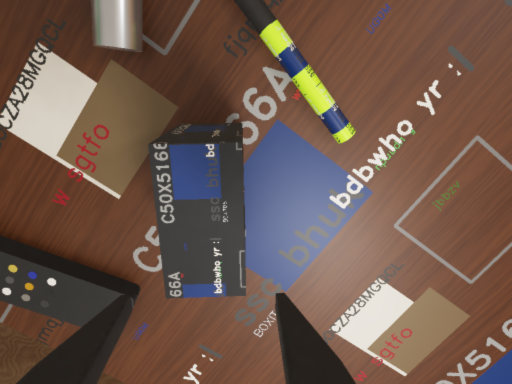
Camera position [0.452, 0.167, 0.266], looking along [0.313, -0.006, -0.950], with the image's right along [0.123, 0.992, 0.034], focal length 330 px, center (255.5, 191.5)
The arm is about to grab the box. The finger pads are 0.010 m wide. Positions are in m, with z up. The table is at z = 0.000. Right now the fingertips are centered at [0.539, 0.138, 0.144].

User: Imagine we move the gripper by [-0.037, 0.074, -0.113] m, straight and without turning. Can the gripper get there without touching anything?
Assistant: No.

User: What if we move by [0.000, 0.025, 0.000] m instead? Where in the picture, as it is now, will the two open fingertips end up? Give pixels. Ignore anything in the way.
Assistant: [188, 295] and [331, 293]

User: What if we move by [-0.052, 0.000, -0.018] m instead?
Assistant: [115, 176] and [259, 176]

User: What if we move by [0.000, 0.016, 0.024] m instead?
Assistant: [154, 339] and [324, 335]

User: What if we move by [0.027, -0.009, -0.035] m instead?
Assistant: [147, 305] and [258, 304]
